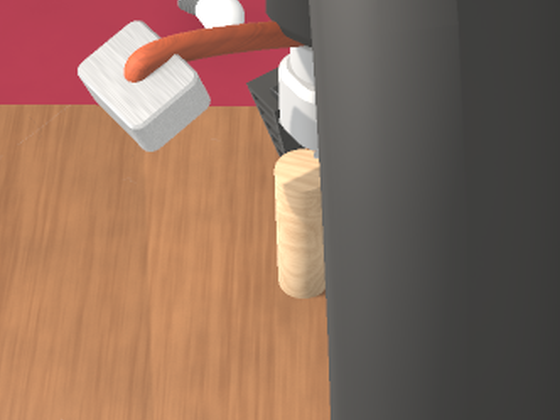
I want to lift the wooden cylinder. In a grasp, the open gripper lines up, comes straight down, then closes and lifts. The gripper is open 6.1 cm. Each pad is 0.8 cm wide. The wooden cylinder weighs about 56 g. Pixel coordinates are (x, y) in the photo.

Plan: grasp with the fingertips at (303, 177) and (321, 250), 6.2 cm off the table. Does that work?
Yes.
